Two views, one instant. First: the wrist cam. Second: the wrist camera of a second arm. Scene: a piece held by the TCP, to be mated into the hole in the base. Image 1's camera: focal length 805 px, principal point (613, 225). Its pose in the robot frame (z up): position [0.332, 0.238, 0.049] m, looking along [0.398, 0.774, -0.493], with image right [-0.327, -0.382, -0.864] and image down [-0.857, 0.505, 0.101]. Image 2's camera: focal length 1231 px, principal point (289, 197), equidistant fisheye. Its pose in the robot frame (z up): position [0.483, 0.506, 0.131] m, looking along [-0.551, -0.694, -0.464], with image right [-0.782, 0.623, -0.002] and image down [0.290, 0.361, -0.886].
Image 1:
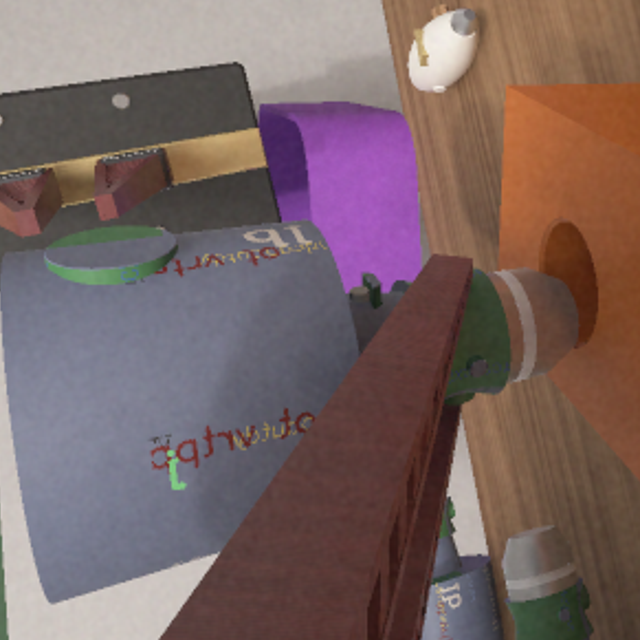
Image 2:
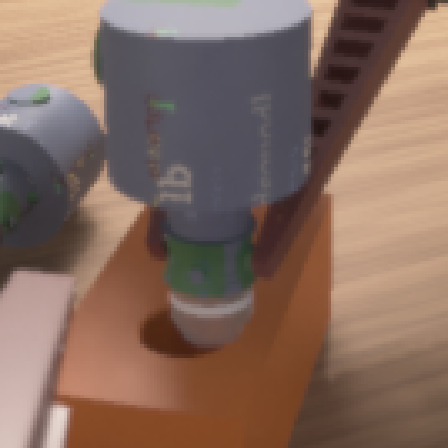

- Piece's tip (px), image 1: (560, 315)
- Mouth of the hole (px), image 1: (566, 282)
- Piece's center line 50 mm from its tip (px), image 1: (187, 392)
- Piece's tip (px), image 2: (211, 332)
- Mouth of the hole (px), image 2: (185, 329)
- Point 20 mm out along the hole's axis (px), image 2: (181, 240)
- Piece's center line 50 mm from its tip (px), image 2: (206, 88)
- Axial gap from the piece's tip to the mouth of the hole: 0.5 mm
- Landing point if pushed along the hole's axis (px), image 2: (211, 333)
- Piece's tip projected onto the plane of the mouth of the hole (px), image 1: (562, 314)
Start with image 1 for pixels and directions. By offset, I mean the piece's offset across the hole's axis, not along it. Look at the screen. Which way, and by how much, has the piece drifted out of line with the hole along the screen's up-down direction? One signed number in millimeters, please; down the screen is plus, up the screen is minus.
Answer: +4.5 mm
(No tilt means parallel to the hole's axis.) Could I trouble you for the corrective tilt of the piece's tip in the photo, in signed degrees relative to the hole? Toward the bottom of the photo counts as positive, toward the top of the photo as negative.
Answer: +2°
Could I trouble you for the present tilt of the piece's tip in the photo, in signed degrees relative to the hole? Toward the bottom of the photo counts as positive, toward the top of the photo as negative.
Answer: -2°
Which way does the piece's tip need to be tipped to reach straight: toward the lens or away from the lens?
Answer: Toward the lens, by 3°.
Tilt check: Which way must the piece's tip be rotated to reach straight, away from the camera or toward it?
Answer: The tip must be rotated 3° toward the camera.
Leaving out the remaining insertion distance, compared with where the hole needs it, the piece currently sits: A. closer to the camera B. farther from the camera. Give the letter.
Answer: B
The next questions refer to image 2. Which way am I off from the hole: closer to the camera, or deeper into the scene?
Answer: Closer to the camera.
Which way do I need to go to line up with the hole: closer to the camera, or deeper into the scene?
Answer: Deeper into the scene.
